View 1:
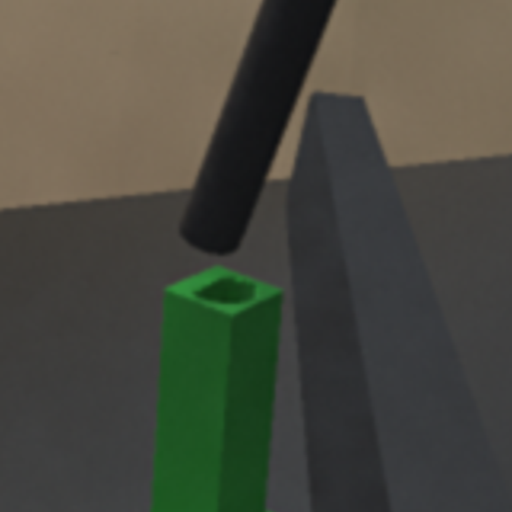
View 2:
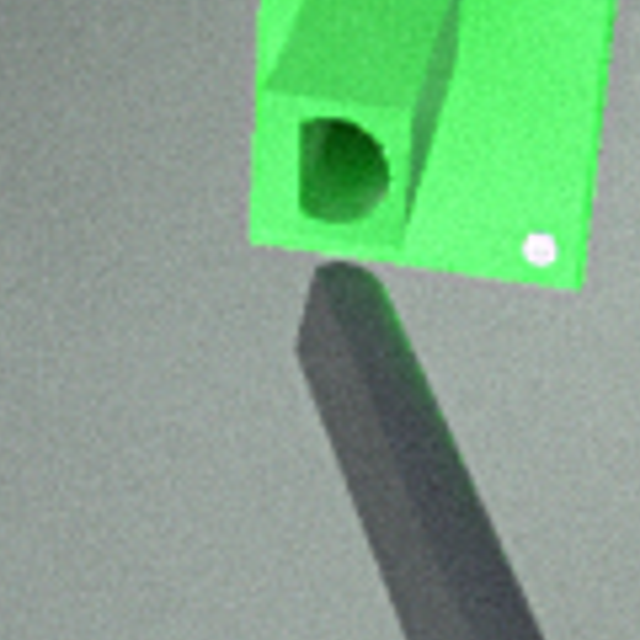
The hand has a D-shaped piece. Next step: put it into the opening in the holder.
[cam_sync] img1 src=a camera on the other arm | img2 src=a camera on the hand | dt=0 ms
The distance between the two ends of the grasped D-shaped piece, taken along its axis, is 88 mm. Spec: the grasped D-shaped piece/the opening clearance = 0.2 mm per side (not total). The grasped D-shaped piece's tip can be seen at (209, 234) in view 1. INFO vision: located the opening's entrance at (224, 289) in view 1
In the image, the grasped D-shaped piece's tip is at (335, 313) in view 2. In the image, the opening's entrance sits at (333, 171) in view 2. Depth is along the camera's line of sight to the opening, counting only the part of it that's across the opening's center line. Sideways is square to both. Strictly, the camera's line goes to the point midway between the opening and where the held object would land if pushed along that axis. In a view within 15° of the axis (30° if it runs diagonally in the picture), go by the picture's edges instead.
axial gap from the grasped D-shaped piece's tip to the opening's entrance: 13 mm
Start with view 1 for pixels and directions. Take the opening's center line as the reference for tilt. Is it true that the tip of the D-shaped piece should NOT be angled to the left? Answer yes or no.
yes
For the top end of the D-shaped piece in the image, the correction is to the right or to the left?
left
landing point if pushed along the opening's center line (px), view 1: (204, 309)
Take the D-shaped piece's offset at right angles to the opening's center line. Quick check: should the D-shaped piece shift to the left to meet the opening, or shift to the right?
It should shift to the right.
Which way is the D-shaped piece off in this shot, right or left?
It's off to the left.
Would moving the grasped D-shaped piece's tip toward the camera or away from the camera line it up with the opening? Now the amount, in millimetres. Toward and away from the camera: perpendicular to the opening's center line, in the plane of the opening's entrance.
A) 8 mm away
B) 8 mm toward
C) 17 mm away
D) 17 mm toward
A
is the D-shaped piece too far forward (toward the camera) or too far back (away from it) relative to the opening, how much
too far forward, 8 mm
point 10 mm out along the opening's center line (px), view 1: (228, 234)
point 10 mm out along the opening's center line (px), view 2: (318, 211)
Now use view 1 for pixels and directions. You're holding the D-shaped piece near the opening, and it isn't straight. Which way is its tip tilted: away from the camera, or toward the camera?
away
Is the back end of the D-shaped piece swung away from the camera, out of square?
No
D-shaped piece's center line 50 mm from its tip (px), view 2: (456, 603)
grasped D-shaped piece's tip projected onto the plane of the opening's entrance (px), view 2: (354, 256)
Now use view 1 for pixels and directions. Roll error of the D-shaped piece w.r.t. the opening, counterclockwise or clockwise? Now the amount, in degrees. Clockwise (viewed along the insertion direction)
clockwise, 10 deg
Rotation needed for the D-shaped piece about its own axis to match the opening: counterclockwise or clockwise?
counterclockwise
